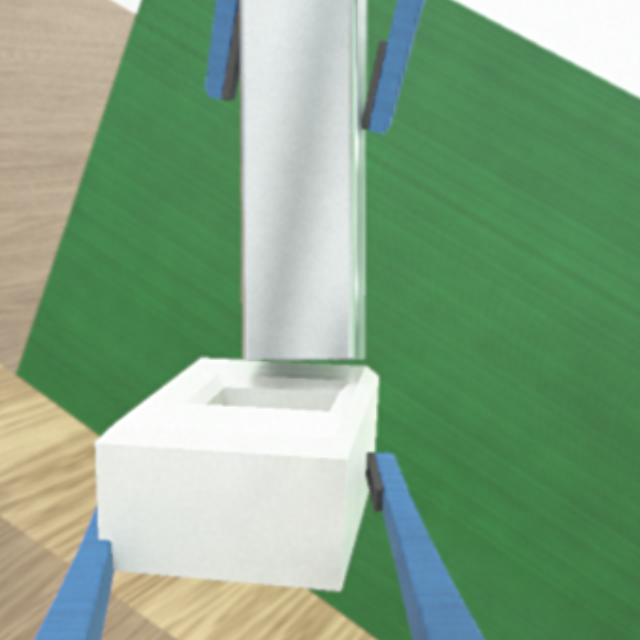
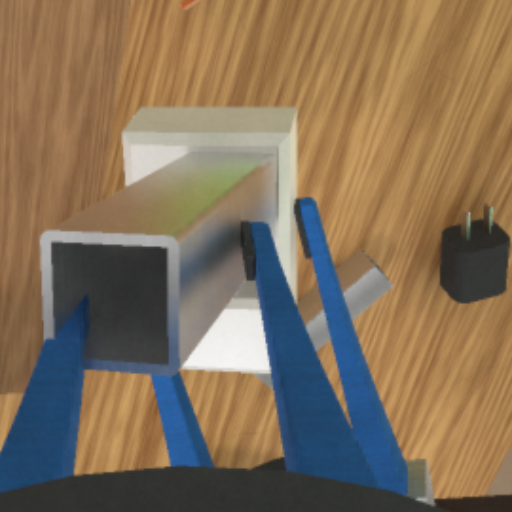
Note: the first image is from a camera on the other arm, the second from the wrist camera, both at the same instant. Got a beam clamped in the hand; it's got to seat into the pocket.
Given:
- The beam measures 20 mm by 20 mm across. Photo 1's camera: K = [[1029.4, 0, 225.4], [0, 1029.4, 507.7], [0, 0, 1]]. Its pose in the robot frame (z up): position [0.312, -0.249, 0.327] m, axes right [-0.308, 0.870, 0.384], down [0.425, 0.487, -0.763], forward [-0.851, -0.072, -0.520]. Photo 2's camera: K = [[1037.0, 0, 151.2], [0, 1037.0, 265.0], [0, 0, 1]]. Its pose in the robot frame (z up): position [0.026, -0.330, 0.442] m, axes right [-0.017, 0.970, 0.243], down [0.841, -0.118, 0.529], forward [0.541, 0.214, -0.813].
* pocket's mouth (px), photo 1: (271, 391)
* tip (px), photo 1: (305, 359)
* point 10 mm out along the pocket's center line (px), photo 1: (273, 333)
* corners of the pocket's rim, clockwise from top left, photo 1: (196, 402), (224, 376), (340, 382), (326, 409)
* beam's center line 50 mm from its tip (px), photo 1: (305, 73)
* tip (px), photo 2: (230, 198)
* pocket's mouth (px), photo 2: (218, 259)
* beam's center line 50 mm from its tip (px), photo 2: (174, 247)
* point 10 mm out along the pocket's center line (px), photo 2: (212, 278)
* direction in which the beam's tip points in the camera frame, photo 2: [0.26, -0.23, 0.94]
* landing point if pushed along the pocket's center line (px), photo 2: (232, 193)
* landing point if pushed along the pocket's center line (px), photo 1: (305, 374)
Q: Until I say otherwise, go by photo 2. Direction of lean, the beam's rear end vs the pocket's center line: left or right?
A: left
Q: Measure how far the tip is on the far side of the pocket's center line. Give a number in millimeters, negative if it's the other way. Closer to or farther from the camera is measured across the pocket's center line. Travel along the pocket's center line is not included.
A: -16
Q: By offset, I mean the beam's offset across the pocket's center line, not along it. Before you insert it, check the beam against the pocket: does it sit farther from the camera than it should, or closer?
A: Closer
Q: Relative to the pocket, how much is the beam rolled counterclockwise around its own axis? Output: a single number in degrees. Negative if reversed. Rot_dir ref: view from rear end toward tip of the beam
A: 0.0
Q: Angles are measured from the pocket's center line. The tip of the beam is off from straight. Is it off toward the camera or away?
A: away
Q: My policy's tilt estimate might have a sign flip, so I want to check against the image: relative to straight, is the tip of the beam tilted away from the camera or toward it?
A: The tip is tilted away from the camera.
